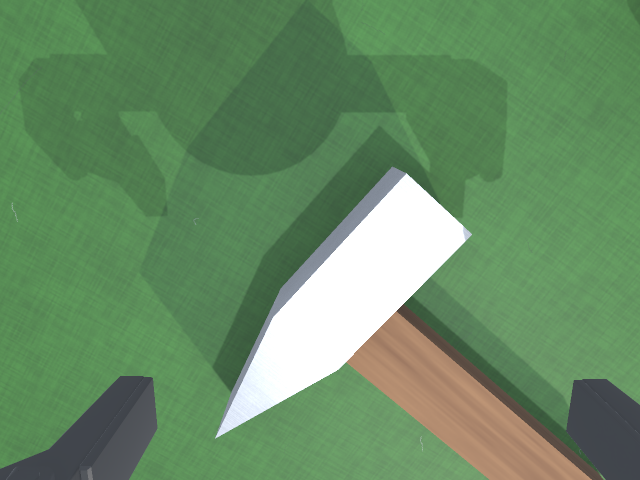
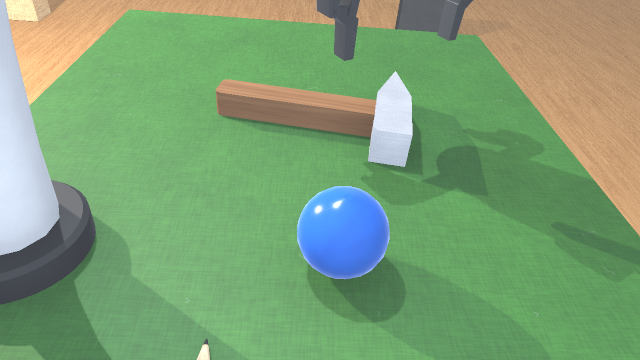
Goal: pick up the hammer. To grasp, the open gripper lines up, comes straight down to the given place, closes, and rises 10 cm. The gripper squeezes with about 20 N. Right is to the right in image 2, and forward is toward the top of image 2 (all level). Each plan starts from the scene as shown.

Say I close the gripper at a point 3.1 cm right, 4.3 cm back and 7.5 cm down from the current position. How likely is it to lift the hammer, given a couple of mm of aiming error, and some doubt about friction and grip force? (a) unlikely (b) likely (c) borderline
a

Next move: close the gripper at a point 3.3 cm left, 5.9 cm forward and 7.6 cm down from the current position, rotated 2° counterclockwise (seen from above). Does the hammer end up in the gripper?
No.

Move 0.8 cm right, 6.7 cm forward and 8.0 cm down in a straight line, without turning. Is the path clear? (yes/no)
no
